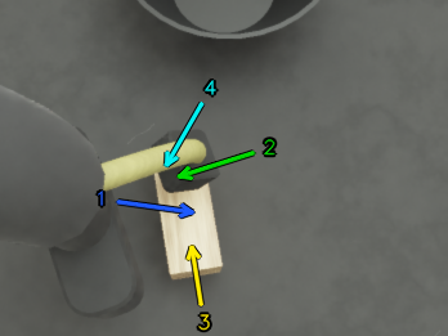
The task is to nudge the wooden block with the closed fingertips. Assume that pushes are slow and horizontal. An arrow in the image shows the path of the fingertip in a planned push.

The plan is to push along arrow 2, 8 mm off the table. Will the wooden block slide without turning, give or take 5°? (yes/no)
no
